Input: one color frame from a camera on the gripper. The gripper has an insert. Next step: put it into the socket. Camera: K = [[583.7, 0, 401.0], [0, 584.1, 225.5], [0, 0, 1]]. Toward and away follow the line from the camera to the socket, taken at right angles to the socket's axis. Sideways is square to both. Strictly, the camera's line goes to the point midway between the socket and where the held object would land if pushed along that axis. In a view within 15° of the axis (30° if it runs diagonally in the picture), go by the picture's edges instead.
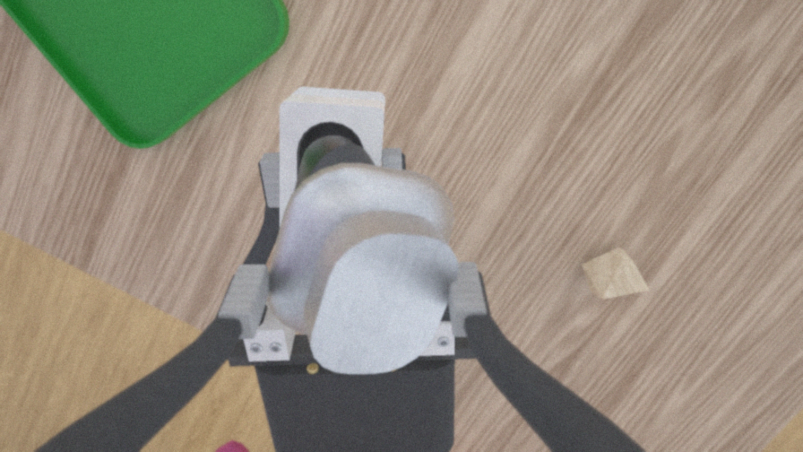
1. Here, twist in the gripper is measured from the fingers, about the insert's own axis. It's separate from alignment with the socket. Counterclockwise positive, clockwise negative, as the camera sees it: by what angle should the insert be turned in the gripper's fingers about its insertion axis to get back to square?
19°
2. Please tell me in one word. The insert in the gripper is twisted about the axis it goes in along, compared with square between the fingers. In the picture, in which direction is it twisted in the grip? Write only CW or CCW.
CW
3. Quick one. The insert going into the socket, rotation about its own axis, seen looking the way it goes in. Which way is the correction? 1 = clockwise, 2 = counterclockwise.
2
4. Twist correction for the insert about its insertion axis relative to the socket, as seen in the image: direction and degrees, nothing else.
counterclockwise 12°
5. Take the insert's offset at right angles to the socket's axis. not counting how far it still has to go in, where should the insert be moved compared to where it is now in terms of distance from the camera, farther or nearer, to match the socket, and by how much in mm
farther, 2.1 mm
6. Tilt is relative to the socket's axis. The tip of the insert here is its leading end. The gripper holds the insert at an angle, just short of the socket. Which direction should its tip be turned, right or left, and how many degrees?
Right, 21 degrees
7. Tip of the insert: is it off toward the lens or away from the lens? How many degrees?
Toward the lens, 5°
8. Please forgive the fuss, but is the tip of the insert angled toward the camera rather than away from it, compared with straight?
Yes
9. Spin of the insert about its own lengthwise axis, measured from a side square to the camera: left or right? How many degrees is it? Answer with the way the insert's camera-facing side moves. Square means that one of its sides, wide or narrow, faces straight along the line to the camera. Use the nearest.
right, 36°
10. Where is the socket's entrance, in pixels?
x=330, y=173
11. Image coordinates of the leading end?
x=325, y=179
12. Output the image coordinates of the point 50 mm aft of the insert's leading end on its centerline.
x=370, y=276
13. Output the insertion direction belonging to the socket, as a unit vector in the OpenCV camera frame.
[-0.02, -0.35, 0.94]
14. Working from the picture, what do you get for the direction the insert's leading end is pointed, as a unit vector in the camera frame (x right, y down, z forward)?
[-0.31, -0.53, 0.79]
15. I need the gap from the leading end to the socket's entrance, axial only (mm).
15.2 mm
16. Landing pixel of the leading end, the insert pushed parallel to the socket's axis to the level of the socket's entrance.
x=330, y=166
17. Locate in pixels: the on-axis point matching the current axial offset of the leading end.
x=325, y=186
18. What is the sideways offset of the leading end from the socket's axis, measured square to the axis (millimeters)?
2.2 mm
